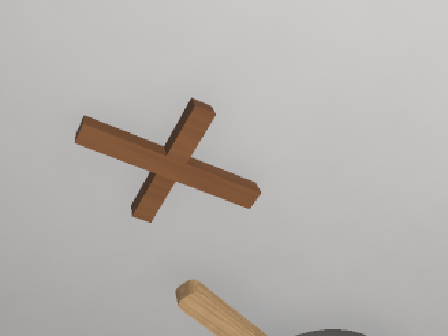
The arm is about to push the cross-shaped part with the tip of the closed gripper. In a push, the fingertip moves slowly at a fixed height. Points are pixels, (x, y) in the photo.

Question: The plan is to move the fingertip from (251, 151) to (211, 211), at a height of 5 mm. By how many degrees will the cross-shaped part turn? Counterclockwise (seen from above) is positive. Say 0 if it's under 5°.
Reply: -29

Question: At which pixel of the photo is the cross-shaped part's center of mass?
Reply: (169, 163)
